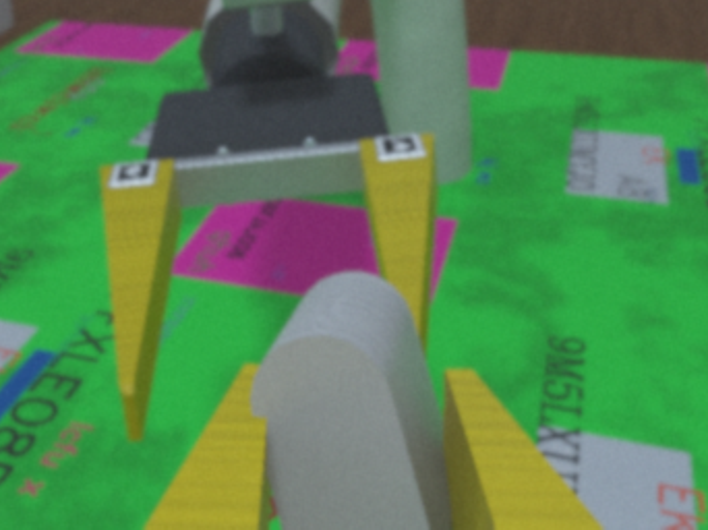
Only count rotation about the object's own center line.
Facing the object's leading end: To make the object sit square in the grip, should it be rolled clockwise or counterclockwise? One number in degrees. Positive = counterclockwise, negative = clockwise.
+16.5
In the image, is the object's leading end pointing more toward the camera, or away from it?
Away
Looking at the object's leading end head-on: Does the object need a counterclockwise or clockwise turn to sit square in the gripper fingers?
Counterclockwise
